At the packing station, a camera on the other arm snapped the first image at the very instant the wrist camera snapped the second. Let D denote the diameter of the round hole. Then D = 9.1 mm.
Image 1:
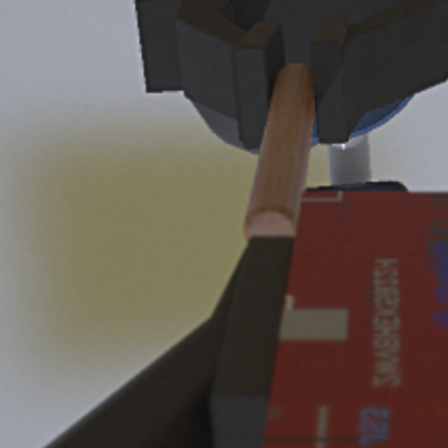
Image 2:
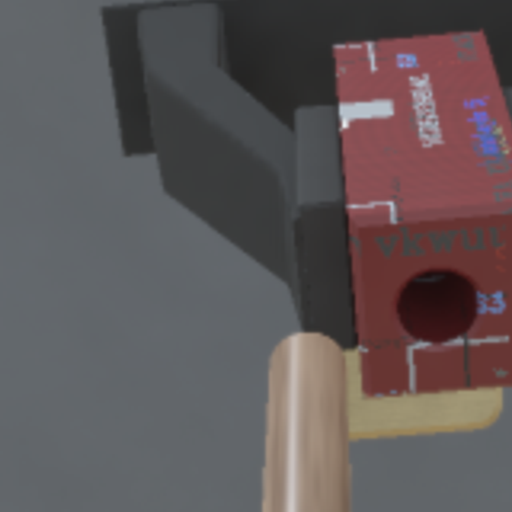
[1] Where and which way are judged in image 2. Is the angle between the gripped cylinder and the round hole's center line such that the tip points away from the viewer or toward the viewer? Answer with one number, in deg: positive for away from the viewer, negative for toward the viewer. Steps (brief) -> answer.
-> If it were straight, the gripped cylinder would be seen about 28° from end-on
It's seen about 27° from end-on
Its back end leans 28 - 27 = 1° toward the viewer, so its tip points away from the viewer
Final answer: +1

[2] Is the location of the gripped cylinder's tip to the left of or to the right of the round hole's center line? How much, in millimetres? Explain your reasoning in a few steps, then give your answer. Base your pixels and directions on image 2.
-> Tip at x=308, y=362, round hole at x=438, y=310
Gap along the axis ≈ 11.7 mm
Pushed straight in, it lands at x=306, y=312
Its miss has a component of 131.5 px to the left
Scale that way ≈ 9.04 px/mm
Offset = 131.5 / 9.04 = 14.5 mm
Final answer: Left, 14.5 mm

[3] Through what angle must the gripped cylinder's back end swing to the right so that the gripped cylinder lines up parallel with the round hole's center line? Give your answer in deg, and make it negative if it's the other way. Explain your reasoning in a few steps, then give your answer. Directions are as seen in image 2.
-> Tip at x=308, y=362
20 mm back along its center line: x=307, y=457
If it were straight, that would be at x=310, y=461
The difference has a component of 3.2 px to the left
At about 10.45 px/mm, that's 3.2 / 10.45 = 0.3 mm
Its back end leans asin(0.3 / 20) = 1° that way, so its tip points to the right
Final answer: +1
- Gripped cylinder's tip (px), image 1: x=271, y=232
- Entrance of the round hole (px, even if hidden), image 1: x=375, y=265
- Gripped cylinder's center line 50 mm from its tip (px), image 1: x=292, y=112
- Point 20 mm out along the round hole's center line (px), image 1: x=376, y=200
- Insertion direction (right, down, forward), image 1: [0.00, 0.42, -0.91]
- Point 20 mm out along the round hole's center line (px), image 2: x=453, y=398
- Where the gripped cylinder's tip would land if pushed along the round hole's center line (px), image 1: x=263, y=272

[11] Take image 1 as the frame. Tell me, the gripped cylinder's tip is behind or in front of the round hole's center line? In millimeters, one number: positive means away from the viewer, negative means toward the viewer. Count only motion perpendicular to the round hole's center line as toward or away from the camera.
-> +2.7

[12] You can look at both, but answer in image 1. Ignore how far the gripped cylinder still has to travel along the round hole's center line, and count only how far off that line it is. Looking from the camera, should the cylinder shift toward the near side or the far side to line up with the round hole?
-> Near side
